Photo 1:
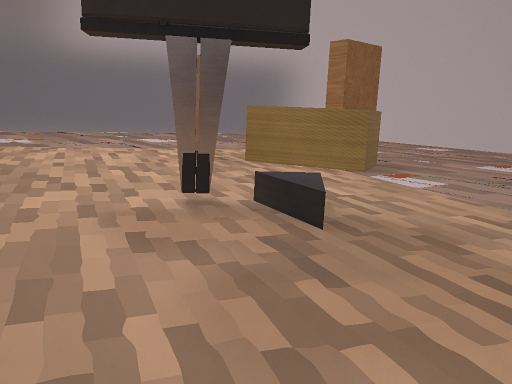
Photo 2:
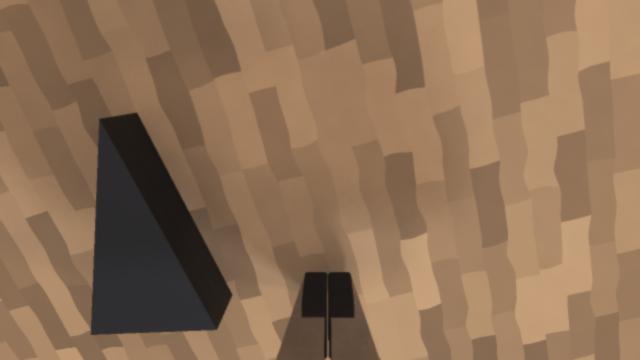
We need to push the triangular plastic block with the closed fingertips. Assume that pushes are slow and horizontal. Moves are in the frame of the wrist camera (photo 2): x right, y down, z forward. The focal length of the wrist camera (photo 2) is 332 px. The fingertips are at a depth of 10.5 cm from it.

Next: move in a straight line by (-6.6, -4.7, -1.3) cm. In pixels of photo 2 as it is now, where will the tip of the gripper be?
(92, 135)

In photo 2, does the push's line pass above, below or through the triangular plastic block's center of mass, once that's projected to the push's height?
Above it

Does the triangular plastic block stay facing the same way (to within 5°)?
No
